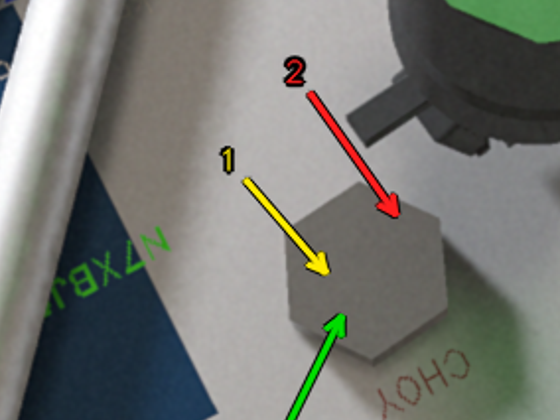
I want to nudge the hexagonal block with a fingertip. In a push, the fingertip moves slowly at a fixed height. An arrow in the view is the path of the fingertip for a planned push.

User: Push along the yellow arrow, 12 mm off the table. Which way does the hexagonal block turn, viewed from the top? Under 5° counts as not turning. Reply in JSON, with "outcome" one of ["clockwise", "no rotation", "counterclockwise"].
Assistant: {"outcome": "counterclockwise"}
